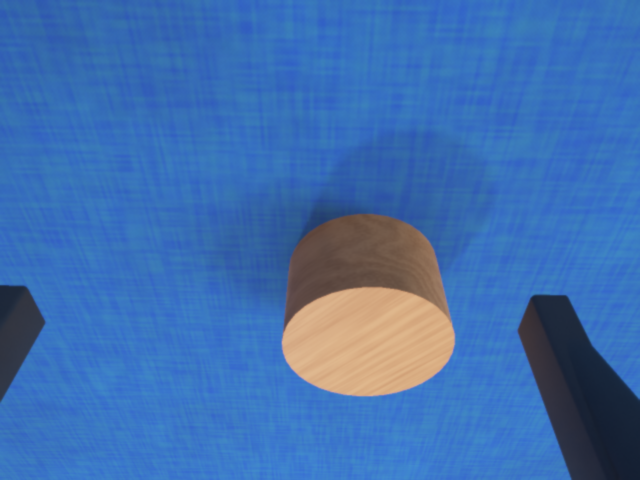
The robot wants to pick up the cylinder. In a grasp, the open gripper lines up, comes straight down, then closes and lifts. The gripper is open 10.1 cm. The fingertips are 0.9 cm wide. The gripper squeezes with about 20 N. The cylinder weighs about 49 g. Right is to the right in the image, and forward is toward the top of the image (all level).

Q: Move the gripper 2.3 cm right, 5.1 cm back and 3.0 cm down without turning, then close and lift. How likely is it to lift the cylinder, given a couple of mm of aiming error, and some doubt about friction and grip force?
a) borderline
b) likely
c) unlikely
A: a

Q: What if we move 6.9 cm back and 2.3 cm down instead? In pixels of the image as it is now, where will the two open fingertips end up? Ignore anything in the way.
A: (144, 396) and (448, 402)

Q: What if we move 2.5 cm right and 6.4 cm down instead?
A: (214, 150) and (545, 155)
